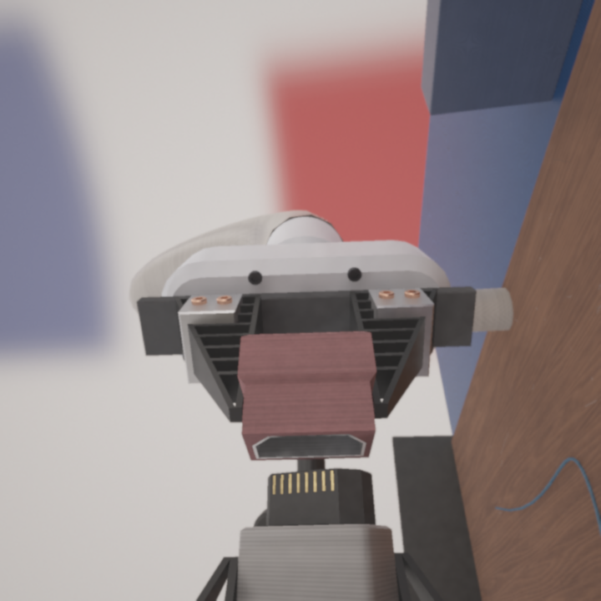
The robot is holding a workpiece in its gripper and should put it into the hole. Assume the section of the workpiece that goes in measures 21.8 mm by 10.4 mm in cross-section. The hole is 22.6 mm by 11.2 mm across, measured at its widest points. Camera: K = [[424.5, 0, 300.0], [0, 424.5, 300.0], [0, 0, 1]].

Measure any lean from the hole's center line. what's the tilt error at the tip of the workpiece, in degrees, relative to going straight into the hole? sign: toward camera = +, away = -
+10°
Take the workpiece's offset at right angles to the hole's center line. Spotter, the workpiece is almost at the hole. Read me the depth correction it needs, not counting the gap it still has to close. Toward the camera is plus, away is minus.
+3.1 mm
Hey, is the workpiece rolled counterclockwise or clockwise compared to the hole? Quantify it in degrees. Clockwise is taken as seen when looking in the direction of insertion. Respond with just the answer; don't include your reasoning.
counterclockwise, 27 degrees
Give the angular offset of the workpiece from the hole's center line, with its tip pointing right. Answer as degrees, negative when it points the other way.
+1
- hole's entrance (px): (309, 446)
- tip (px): (314, 473)
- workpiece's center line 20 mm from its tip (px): (316, 588)
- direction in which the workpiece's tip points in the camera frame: [-0.01, -0.87, 0.49]
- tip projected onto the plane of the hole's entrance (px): (313, 451)
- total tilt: 10 degrees
